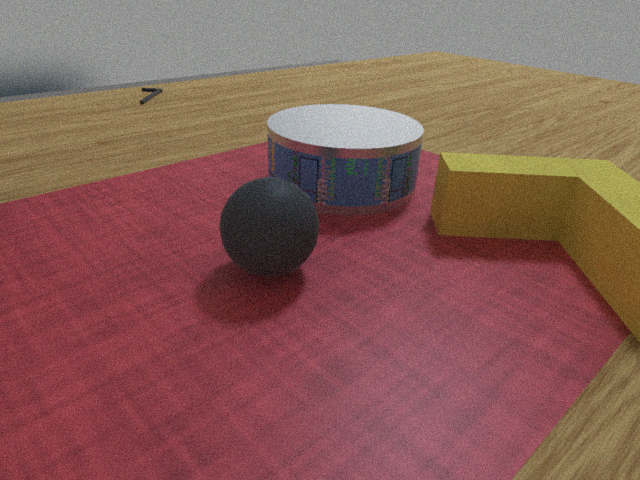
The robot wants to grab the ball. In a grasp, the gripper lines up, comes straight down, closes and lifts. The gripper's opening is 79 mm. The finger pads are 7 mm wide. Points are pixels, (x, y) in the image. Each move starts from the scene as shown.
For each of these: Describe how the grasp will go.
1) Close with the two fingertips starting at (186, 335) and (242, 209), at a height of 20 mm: A finger hits the ball on the way in.
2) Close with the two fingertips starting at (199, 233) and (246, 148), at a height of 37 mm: The fingers miss it, and close on air.
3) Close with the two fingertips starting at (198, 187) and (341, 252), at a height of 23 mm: It's held firmly, and lifts cleanly.
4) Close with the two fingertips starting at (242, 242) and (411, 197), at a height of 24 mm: A finger catches its edge, and pushes it aside.
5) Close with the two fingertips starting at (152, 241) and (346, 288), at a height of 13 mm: A finger catches its edge, and pushes it aside.
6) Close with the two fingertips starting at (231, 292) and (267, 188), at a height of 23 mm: It's held firmly, and lifts cleanly.
